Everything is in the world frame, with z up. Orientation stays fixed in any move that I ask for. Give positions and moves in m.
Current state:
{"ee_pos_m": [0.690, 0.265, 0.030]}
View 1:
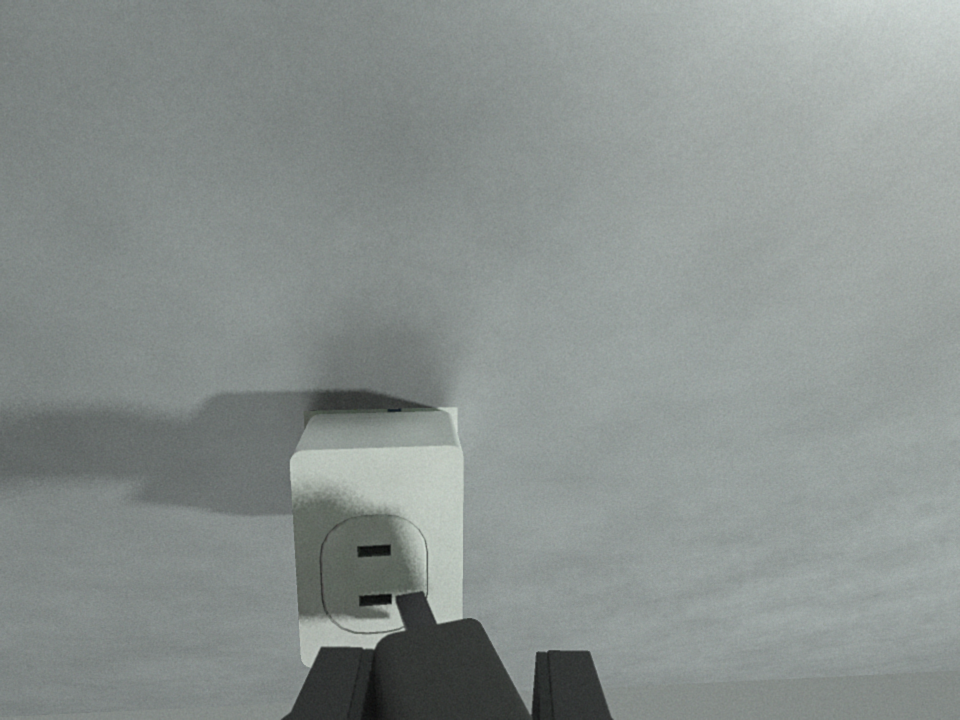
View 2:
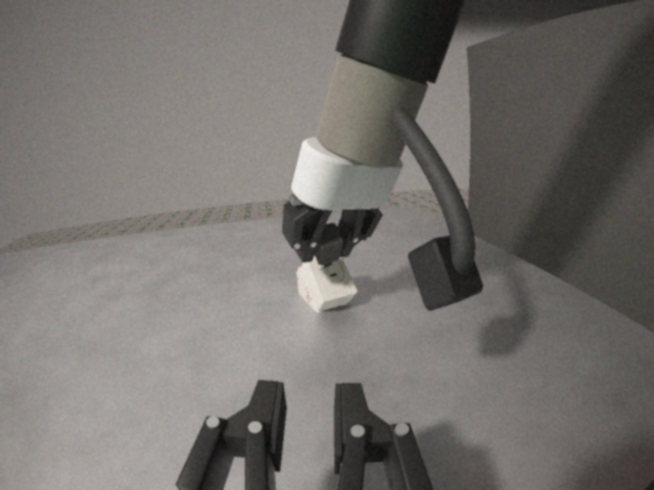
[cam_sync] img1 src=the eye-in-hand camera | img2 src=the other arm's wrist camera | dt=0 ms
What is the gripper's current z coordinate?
0.030 m
